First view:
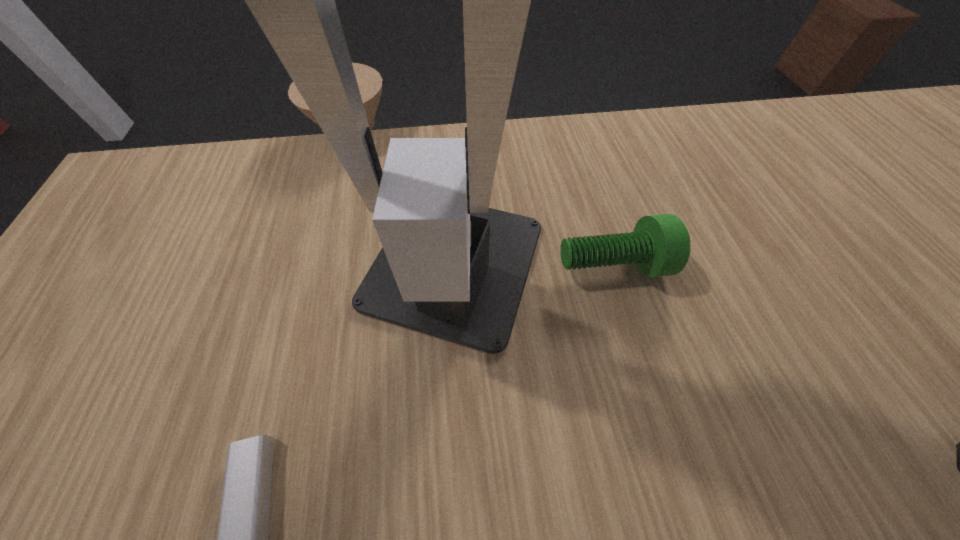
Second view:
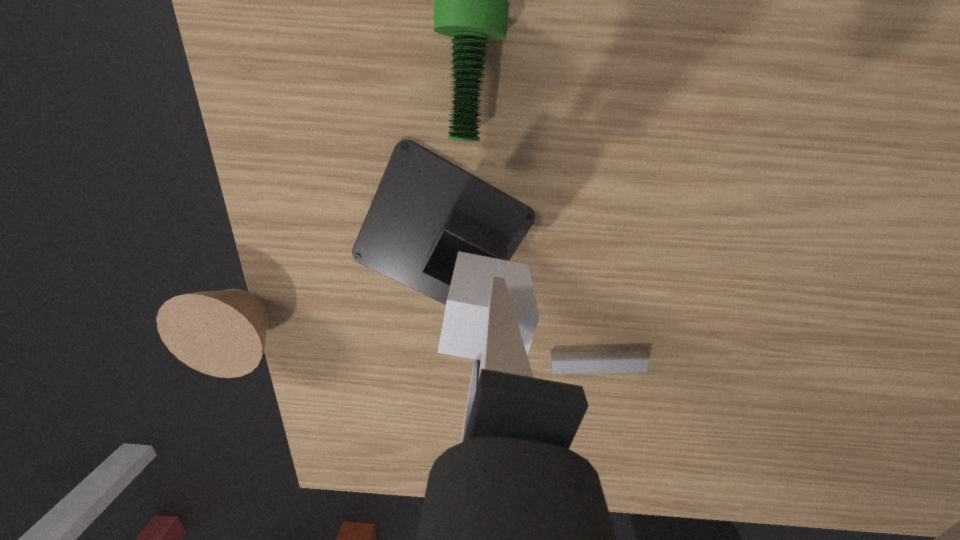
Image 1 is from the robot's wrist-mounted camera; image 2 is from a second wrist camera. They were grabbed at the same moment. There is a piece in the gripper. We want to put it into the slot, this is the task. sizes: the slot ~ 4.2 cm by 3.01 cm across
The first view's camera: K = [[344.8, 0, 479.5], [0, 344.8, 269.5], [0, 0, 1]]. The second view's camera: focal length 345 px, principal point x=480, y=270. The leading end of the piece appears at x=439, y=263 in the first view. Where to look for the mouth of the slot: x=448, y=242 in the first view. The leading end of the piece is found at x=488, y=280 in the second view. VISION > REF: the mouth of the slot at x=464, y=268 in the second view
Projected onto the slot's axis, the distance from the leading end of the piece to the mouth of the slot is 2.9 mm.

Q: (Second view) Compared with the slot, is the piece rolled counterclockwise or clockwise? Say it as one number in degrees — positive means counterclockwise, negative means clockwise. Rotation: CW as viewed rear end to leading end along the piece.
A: +18
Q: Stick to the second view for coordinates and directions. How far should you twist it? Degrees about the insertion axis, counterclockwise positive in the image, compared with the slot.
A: -18
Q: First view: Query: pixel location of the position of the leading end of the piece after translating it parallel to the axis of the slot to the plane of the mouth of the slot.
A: x=439, y=266
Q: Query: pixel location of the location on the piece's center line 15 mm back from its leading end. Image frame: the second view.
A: x=488, y=292
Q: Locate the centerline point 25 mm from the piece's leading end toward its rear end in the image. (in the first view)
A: x=433, y=230
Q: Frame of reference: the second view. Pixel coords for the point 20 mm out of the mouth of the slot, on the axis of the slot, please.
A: x=461, y=283
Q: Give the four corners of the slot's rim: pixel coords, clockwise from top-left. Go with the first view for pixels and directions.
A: x=436, y=207, x=488, y=219, x=462, y=283, x=404, y=267
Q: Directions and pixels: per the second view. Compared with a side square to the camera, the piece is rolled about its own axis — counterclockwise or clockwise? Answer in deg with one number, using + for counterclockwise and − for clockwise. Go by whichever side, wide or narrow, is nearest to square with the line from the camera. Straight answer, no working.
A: -10
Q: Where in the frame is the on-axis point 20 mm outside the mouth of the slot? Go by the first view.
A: x=445, y=215
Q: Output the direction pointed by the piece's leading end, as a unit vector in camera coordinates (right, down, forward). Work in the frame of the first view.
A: [0.00, 0.55, 0.84]
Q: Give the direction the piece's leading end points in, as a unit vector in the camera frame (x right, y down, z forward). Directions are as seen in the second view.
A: [0.03, -0.43, 0.90]
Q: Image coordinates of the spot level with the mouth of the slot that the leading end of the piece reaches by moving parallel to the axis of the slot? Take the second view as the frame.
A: x=488, y=277
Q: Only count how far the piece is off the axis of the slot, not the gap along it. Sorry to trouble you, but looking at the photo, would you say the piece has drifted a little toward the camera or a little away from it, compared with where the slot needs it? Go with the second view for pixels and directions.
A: away
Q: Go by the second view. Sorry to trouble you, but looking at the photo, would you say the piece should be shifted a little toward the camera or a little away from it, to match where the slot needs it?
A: toward
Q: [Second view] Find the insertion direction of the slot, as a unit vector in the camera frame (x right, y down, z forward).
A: [0.04, -0.43, 0.90]
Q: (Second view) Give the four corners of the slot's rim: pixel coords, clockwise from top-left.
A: x=444, y=230, x=507, y=263, x=483, y=302, x=422, y=272
